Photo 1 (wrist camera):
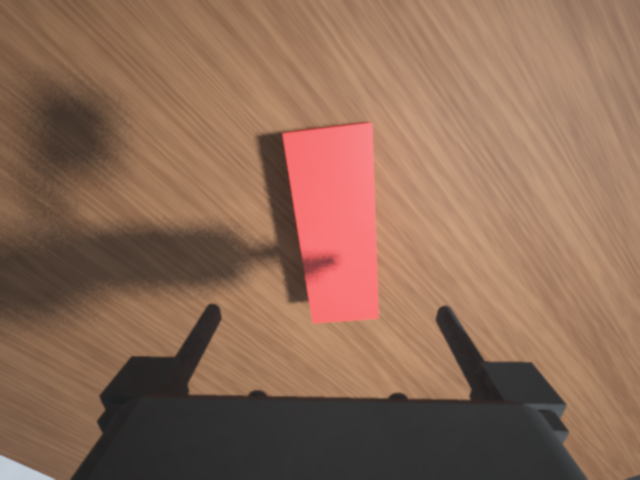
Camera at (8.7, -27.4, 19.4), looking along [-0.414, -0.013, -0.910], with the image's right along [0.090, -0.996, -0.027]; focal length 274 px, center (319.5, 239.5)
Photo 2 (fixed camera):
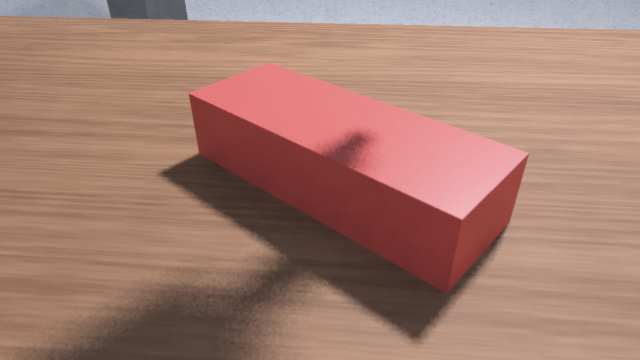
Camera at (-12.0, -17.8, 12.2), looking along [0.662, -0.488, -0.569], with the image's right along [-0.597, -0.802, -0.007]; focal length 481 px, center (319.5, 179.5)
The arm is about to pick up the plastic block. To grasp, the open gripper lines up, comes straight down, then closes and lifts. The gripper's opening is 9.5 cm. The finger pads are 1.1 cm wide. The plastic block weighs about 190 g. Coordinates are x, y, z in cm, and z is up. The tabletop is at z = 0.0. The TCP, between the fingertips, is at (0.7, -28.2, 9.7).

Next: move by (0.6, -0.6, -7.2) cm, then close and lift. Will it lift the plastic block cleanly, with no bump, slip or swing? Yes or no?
Yes
